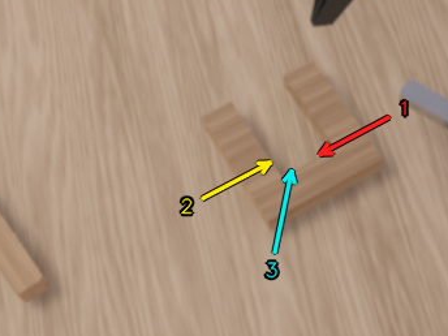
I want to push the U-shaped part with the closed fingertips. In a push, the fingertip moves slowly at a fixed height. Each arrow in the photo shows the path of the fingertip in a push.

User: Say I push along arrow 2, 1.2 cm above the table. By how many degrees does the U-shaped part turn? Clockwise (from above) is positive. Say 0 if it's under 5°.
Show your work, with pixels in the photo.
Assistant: The push goes from [203, 198] to [269, 162].
In the photo, it goes mostly right.
The center of mass is at [296, 149].
The push's line passes through the center of mass.
Pushing right, through the center of mass, slides it with almost no turn.
Answer: 0
